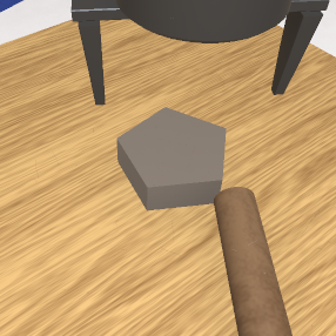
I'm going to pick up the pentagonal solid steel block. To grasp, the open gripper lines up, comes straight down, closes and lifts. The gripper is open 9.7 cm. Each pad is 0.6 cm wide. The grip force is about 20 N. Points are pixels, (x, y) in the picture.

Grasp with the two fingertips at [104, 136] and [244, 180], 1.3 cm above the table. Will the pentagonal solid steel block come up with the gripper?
Yes.
